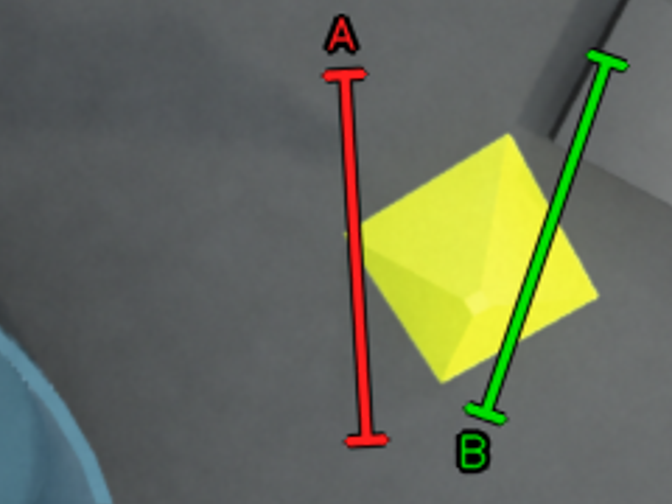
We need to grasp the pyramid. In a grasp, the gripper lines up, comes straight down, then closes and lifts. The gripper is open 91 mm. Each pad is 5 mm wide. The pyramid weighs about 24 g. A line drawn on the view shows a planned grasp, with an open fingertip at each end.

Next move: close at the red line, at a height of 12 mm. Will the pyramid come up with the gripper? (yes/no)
no
